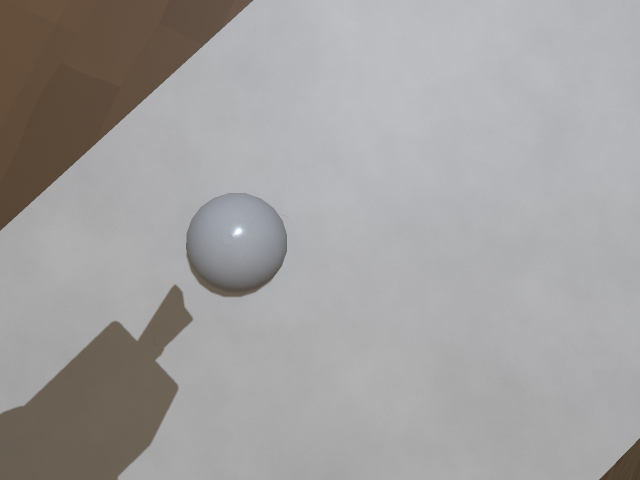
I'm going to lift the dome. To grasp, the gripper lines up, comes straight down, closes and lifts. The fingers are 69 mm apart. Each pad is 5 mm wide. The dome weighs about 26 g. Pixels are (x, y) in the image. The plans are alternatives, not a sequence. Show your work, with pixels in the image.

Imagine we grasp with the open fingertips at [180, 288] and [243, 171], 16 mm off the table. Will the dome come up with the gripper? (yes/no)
Way in: clear.
The fingers overlap it by 10 mm from their tips.
They meet a corner or a slope.
That's too steep for friction to hold.
Answer: no

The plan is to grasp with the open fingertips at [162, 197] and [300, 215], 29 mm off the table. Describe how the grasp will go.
Way in: clear.
Between the pads: nothing. They close 5 mm short of it.
Answer: The fingers miss it, and close on air.
